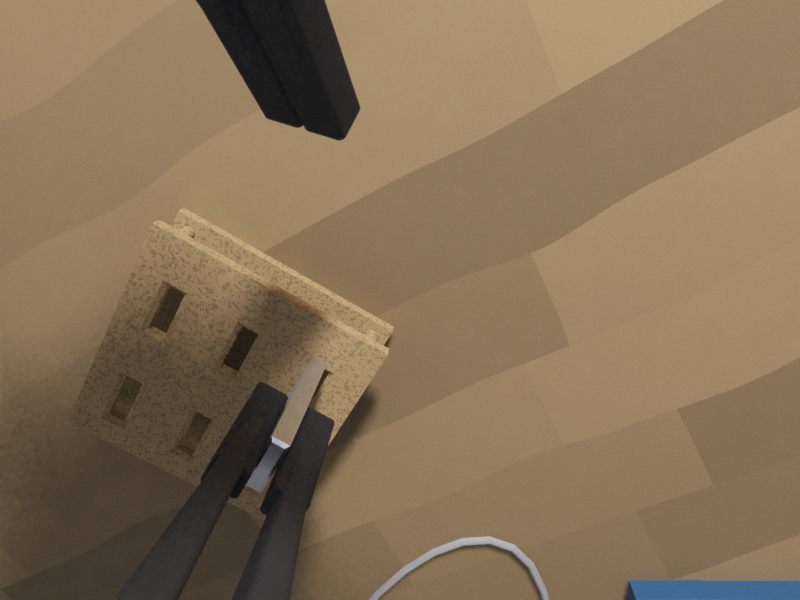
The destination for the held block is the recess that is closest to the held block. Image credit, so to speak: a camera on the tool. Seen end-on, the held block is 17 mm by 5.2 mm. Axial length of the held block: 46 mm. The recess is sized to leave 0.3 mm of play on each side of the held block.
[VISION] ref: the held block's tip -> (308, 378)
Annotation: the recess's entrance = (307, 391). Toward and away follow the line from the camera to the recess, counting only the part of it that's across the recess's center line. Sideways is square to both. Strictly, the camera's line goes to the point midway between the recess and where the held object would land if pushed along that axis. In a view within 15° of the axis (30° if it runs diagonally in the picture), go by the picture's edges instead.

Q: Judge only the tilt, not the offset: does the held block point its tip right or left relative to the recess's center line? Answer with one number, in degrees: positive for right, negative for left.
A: 1

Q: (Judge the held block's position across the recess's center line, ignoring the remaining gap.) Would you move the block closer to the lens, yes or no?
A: No

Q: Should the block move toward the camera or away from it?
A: away
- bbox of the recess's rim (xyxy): [288, 366, 328, 415]
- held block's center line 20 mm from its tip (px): (292, 411)
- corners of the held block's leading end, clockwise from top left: (314, 358), (323, 363), (302, 398), (293, 393)

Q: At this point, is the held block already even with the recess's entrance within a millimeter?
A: yes
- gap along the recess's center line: 0 mm
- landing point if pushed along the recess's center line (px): (308, 378)
